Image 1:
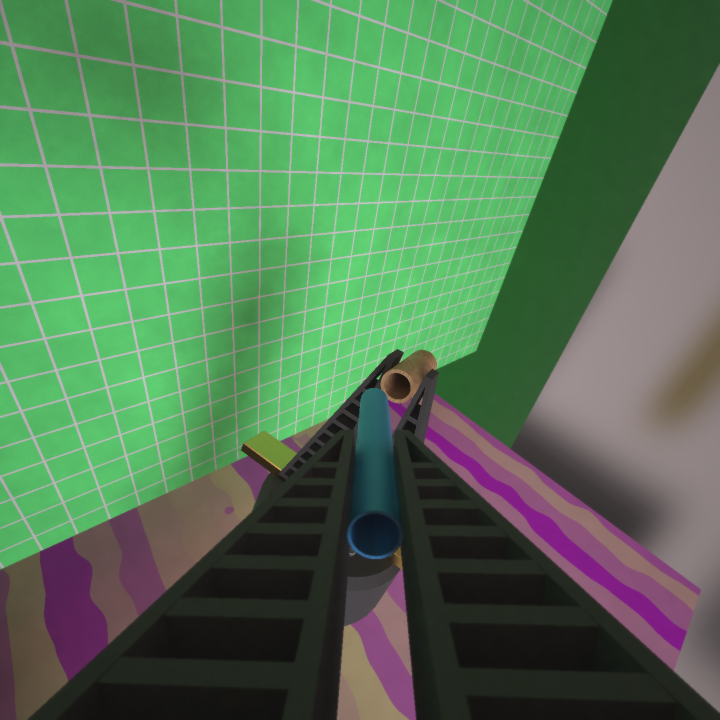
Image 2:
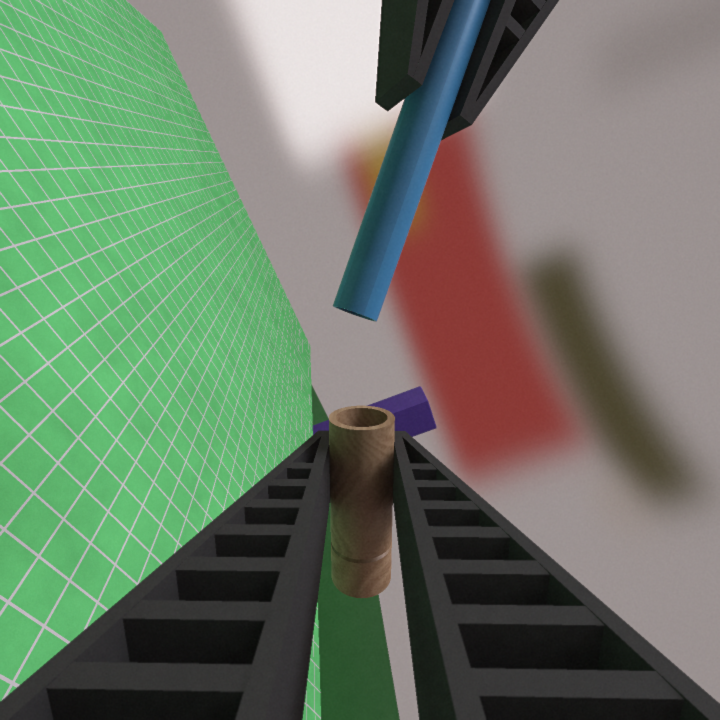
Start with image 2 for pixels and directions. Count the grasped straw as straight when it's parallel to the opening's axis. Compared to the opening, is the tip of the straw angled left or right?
Left.

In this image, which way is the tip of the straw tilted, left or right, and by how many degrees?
Left, 19 degrees

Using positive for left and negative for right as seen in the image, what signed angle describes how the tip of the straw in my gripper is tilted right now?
19°

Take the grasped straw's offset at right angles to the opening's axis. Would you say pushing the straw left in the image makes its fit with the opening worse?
Yes

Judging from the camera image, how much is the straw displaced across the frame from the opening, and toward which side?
2 mm toward the left

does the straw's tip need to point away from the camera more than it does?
yes
